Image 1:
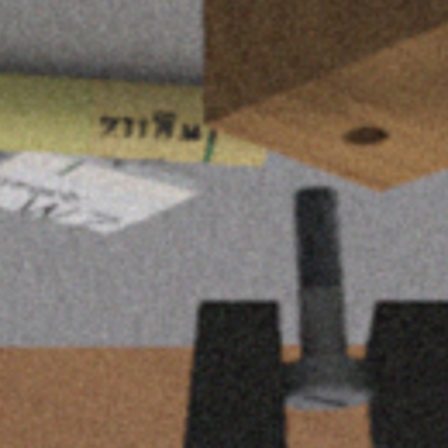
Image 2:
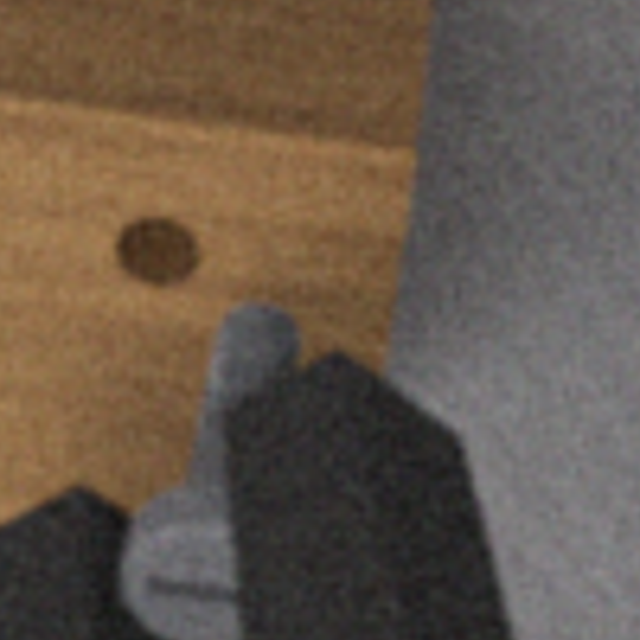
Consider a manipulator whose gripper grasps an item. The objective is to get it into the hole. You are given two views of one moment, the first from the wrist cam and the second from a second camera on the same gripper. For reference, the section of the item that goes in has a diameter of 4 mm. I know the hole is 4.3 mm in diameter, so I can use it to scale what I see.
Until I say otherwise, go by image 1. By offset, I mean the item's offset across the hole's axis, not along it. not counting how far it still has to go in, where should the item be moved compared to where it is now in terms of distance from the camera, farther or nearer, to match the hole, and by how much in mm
farther, 3.7 mm

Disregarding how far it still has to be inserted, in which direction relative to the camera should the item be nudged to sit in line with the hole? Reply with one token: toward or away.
away

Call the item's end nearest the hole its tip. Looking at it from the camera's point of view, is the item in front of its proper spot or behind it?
front

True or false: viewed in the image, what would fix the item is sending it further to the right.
True

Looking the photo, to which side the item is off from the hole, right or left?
Left
